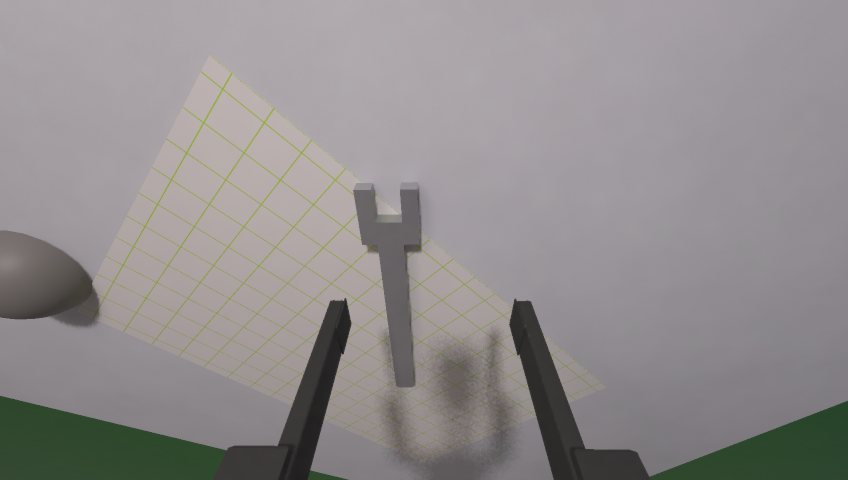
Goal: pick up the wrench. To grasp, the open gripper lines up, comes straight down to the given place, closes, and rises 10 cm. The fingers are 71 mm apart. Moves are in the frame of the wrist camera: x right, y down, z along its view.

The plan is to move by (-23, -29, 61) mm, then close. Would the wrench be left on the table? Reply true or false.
false

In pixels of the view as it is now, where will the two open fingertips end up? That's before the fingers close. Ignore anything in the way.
(336, 244) and (448, 244)

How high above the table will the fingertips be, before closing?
3 mm

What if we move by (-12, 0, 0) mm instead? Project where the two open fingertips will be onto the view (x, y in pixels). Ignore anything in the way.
(322, 311) and (485, 311)

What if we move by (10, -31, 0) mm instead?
(372, 240) and (535, 240)

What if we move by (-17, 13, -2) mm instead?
(309, 343) and (474, 344)

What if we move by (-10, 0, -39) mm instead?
(285, 339) and (513, 340)
